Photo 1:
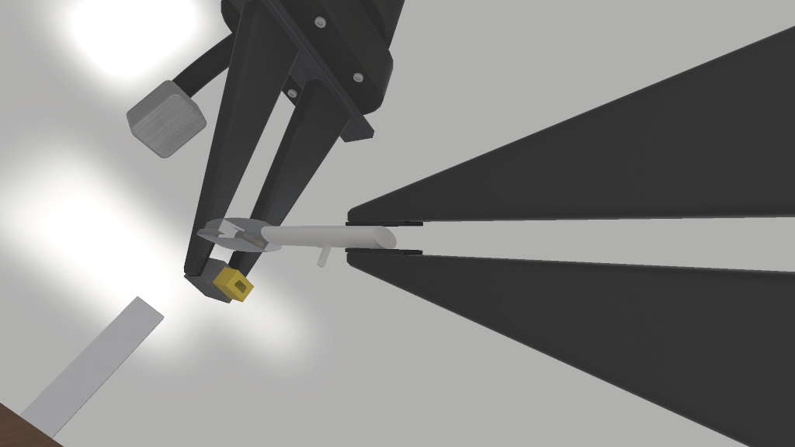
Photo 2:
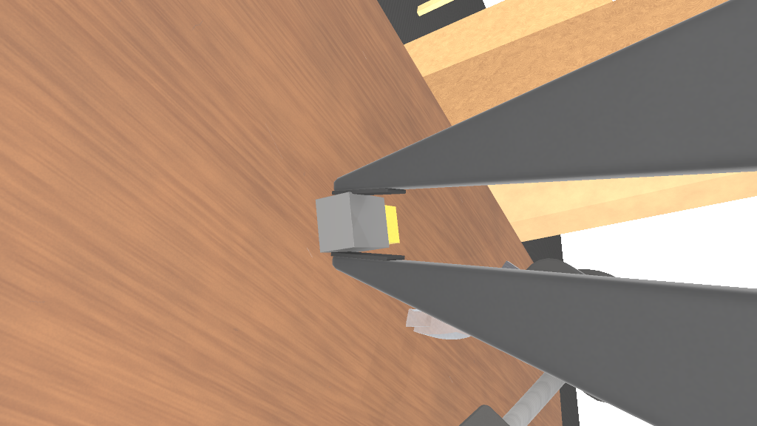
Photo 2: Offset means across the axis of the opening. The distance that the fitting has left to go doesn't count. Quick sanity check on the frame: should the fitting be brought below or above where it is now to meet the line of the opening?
Above
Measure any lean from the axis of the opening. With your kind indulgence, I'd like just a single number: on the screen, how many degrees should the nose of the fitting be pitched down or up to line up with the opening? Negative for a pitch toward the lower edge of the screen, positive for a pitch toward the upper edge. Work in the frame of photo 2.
-7°
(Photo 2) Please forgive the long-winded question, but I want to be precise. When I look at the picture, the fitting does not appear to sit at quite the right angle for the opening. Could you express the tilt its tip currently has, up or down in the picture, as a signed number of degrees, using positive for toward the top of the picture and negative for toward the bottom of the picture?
+7°
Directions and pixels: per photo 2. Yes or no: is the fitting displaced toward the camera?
Yes
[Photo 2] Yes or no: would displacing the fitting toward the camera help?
No
